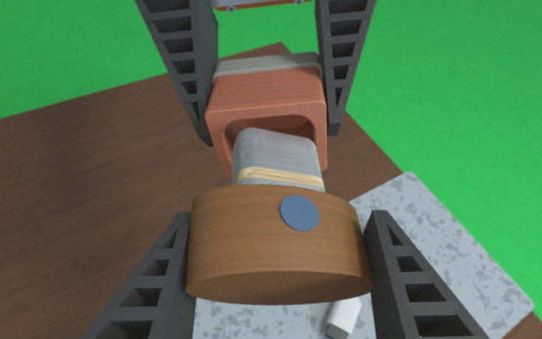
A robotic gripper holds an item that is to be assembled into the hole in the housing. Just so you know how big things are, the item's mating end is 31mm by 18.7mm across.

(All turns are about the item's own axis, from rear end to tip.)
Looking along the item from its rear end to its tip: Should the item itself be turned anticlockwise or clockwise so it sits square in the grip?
anticlockwise
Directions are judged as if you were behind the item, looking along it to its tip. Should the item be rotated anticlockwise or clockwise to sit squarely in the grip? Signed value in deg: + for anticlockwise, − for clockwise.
20
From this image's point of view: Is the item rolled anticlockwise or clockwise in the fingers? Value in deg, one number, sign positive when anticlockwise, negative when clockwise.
-20
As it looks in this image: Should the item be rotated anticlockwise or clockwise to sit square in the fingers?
anticlockwise
